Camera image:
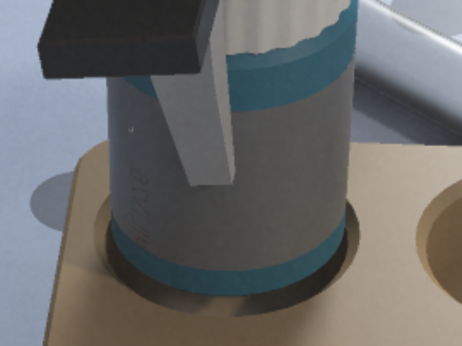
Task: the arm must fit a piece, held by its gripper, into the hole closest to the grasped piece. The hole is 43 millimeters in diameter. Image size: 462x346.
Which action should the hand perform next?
It's lined up and straight, so push it straight in.
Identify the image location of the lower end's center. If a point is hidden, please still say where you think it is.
x=227, y=230
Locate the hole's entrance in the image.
x=226, y=230
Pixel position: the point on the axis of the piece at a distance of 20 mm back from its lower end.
x=228, y=134
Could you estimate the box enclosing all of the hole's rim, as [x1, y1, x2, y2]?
[104, 158, 347, 309]
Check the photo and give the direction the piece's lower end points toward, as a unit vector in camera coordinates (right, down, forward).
[0.02, 0.67, 0.74]
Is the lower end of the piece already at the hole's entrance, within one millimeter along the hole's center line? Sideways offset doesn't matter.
Yes
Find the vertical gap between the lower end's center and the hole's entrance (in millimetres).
0.2
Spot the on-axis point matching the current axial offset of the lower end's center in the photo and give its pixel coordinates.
x=226, y=230
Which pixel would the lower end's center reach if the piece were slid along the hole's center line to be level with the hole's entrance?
x=227, y=231
